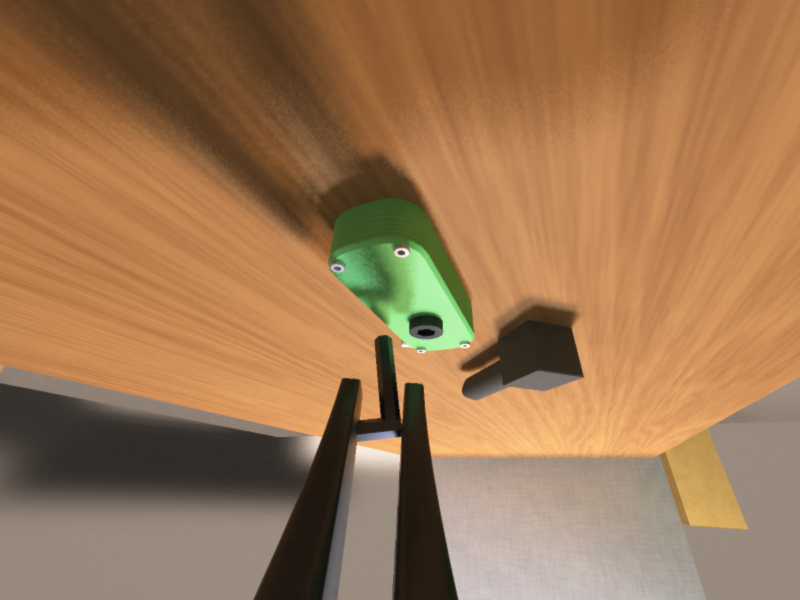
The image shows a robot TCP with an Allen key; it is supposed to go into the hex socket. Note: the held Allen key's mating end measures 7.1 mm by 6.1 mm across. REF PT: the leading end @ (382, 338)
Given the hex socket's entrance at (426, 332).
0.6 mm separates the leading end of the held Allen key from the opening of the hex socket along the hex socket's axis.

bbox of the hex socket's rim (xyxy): [416, 328, 435, 336]
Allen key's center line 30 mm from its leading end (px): (390, 415)
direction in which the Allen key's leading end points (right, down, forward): [-0.11, -0.85, 0.52]
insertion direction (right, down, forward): [0.04, -0.87, 0.49]
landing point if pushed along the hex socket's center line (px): (383, 336)
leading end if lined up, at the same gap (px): (426, 334)
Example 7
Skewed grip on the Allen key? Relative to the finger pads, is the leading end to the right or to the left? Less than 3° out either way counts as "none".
left
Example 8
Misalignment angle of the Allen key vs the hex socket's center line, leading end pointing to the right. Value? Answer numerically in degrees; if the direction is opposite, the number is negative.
-8
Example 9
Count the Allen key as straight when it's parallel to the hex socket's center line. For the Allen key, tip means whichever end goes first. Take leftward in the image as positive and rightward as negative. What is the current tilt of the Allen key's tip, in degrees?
8°
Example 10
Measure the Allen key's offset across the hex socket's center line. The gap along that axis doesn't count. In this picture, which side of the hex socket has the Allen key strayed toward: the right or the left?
It has strayed toward the left.
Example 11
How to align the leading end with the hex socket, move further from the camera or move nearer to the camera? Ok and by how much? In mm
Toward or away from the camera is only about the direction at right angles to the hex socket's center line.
nearer, 5.0 mm
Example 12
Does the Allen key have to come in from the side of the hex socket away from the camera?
Yes
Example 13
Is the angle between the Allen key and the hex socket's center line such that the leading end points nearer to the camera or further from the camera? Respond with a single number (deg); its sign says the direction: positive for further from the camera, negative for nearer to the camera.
2
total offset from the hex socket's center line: 17.6 mm
